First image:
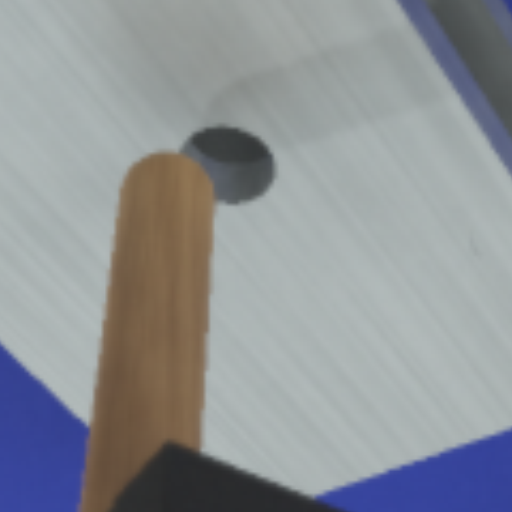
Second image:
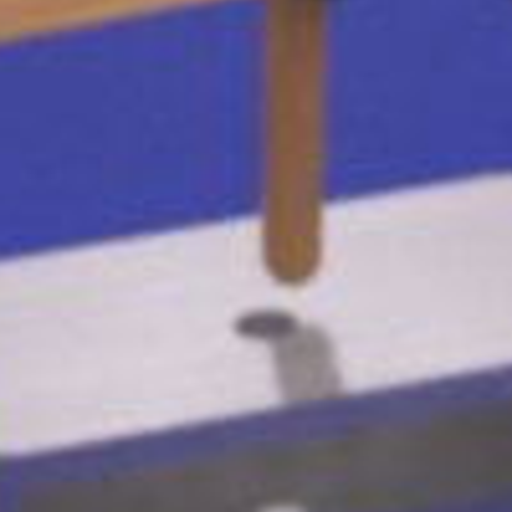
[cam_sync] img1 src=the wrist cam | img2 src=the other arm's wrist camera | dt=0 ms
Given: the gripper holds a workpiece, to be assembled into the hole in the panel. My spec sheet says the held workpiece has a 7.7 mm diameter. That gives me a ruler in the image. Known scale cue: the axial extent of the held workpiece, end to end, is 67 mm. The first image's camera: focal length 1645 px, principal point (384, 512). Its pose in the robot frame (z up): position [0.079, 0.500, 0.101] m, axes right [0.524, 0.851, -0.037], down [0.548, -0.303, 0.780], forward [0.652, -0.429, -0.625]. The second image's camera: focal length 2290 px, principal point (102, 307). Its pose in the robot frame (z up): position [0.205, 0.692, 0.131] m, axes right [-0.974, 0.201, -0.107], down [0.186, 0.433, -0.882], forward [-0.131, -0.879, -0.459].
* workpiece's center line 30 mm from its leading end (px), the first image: (147, 417)
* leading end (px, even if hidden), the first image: (169, 173)
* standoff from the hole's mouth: 4.3 mm
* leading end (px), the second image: (291, 282)
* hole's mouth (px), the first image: (226, 166)
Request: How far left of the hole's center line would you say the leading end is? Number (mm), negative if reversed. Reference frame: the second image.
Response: -3.8
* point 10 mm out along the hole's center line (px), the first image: (214, 246)
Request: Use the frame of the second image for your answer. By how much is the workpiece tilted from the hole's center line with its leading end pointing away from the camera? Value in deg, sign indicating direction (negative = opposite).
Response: 6
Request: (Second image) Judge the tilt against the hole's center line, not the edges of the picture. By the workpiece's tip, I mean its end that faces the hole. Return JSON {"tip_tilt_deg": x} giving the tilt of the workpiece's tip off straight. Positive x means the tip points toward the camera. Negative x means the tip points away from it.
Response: {"tip_tilt_deg": -6}
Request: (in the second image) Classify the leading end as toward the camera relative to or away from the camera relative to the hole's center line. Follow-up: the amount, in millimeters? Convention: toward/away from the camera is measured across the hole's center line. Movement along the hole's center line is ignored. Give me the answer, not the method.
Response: away, 3.1 mm
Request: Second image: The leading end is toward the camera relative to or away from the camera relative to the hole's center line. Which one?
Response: away
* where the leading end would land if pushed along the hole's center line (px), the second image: (293, 311)
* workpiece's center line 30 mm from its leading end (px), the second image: (294, 76)
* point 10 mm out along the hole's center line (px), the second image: (259, 255)
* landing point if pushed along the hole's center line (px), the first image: (175, 140)
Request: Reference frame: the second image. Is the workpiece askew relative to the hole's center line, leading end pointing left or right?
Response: left
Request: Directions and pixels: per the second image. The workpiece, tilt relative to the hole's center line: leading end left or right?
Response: left
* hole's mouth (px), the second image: (265, 324)
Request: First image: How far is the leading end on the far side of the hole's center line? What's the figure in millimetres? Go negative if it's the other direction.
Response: -1.7
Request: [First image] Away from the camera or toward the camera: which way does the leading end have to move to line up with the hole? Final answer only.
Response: away
